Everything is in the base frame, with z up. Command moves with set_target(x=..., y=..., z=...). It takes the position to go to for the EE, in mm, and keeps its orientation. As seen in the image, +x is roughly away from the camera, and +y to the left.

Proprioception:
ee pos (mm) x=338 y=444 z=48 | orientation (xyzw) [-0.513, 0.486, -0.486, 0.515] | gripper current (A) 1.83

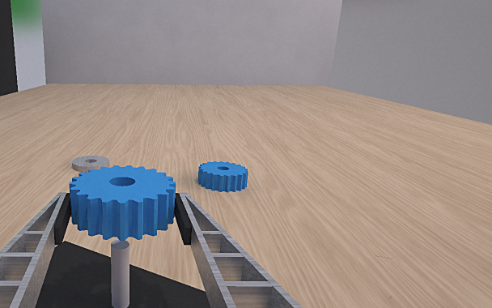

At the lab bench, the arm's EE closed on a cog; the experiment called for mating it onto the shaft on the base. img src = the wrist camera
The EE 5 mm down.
set_target(x=338, y=444, z=43)
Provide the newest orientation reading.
[-0.513, 0.486, -0.486, 0.515]
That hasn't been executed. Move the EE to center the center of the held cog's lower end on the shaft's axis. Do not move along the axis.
set_target(x=338, y=445, z=48)
